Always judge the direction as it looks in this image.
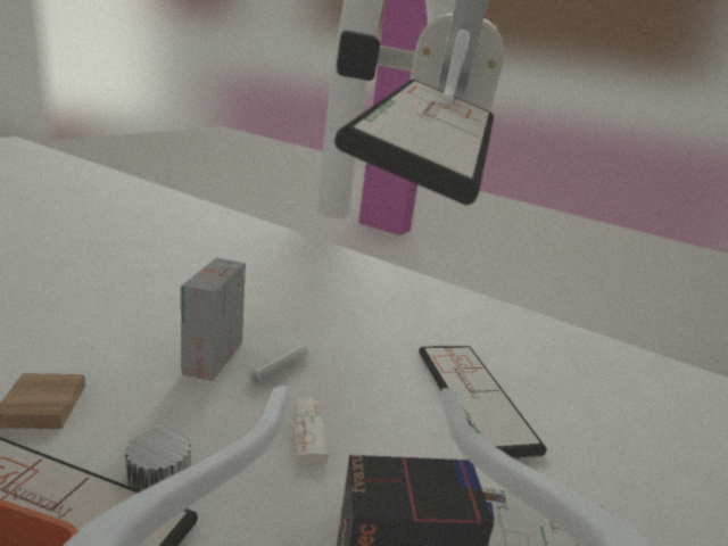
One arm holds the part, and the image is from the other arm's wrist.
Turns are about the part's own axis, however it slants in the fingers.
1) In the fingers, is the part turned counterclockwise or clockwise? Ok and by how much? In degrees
Clockwise, 11°
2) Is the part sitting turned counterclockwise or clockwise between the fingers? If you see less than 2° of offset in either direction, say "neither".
Clockwise
